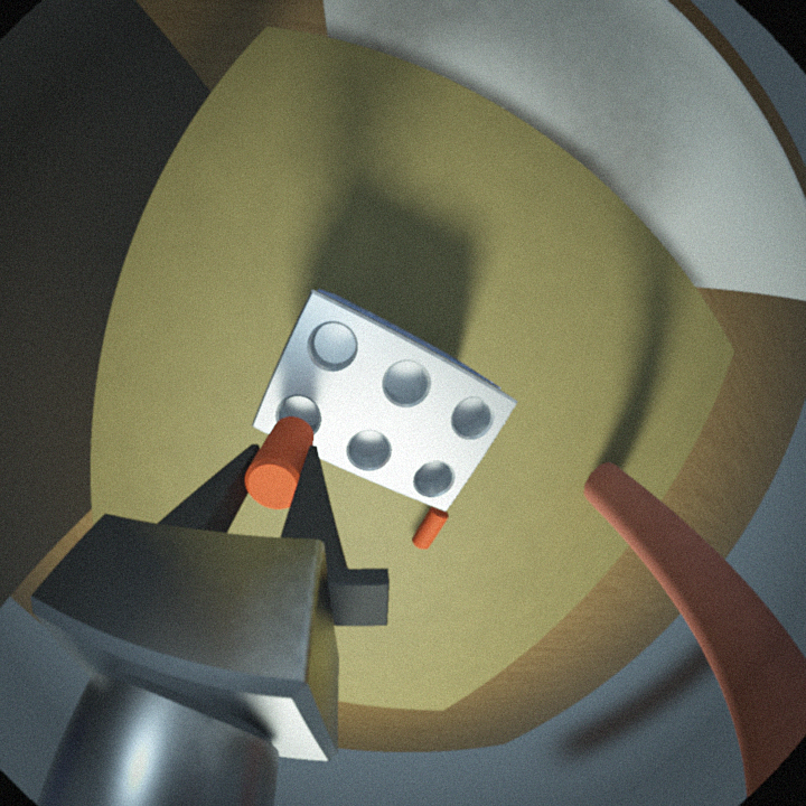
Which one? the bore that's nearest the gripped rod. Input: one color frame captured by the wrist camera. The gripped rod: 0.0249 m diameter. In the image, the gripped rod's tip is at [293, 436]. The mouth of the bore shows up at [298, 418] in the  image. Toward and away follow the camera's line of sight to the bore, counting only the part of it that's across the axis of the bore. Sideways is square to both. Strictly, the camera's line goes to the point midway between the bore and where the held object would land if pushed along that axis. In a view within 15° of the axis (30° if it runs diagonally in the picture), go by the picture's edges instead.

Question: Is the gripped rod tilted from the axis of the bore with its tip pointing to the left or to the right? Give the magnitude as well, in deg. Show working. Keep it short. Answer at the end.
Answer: Tip at [293, 436]
50 mm back along its center line: [275, 480]
If it were straight, that would be at [271, 481]
The difference has a component of 3.1 px to the right
At about 2.33 px/mm, that's 3.1 / 2.33 = 1.3 mm
Its rear end leans asin(1.3 / 50) = 1° that way, so its tip points to the left
So: 1° left
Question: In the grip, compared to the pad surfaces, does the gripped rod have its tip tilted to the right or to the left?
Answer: left
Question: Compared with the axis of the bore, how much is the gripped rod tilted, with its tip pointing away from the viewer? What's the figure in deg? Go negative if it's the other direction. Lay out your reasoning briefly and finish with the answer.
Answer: Tip at [293, 436]
50 mm back along its center line: [275, 480]
If it were straight, that would be at [271, 481]
The difference has a component of 3.0 px toward the viewer
At about 1.9 px/mm, that's 3.0 / 1.9 = 1.6 mm
Its rear end leans asin(1.6 / 50) = 2° that way, so its tip points away from the viewer
So: 2
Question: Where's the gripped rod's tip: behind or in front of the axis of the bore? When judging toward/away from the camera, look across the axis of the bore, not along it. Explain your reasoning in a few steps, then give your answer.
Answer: Tip at [293, 436], bore at [298, 418]
Gap along the axis ≈ 15.1 mm
Pushed straight in, it lands at [297, 426]
Its miss has a component of 7.7 px away from the viewer
Scale that way ≈ 1.52 px/mm
Offset = 7.7 / 1.52 = 5.1 mm
So: behind
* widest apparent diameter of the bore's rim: 42 px
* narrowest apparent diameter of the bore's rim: 39 px
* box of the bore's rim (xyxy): [277, 397, 319, 437]
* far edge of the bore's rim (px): [289, 435]
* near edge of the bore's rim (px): [307, 400]
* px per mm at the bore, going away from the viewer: 1.5
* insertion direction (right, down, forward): [-0.07, -0.30, 0.95]
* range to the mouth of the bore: 20.0 cm
